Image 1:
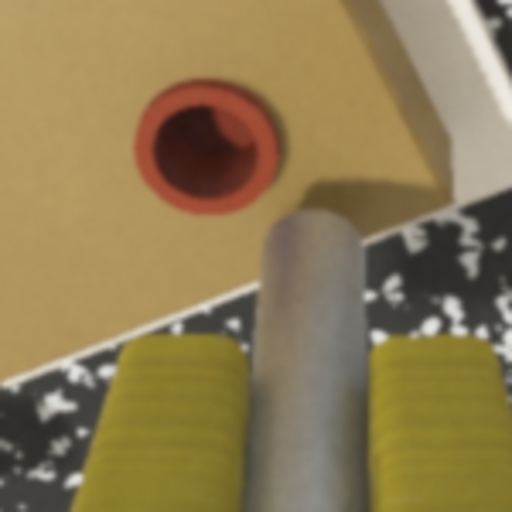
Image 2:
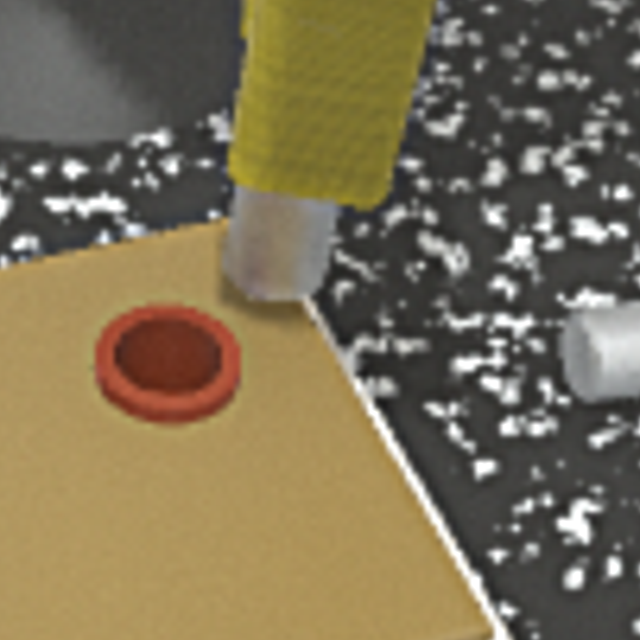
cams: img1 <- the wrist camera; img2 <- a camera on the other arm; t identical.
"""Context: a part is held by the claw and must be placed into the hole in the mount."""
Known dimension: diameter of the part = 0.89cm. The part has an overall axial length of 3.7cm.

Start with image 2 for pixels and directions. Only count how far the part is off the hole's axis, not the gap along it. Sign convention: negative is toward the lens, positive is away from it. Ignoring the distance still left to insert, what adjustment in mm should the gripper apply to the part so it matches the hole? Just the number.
-9.4

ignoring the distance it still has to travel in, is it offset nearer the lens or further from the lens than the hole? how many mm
further from the lens, 9.4 mm

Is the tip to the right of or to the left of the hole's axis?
Right

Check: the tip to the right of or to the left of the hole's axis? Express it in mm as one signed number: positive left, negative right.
-8.0

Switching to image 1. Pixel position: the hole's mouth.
[205, 153]

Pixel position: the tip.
[313, 248]

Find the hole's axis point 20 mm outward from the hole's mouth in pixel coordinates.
[171, 279]

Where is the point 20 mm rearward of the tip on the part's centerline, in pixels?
[308, 401]

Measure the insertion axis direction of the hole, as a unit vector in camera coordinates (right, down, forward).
[0.04, -0.52, 0.85]

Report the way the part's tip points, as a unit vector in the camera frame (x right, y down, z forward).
[0.00, -0.57, 0.82]

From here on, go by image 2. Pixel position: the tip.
[272, 271]

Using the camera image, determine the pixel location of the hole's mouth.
[168, 355]

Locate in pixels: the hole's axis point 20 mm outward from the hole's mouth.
[184, 173]

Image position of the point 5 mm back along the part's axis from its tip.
[281, 227]

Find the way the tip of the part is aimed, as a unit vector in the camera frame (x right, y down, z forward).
[-0.08, 0.75, 0.66]

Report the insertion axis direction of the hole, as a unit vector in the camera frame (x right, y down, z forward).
[-0.01, 0.73, 0.69]

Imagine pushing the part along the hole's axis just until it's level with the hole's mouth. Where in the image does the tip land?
[269, 289]

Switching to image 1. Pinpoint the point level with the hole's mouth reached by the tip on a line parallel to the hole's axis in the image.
[314, 235]
